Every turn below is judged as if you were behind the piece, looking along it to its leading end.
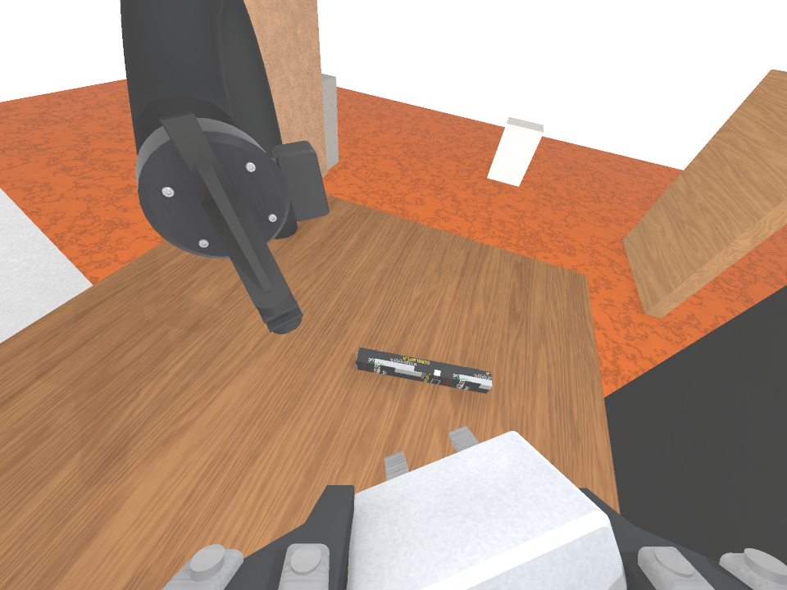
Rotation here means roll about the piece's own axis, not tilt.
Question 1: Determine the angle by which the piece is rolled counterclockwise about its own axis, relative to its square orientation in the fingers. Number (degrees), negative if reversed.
20
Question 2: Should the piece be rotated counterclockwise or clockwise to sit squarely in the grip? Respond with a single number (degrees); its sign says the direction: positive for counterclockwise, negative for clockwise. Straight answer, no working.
-20
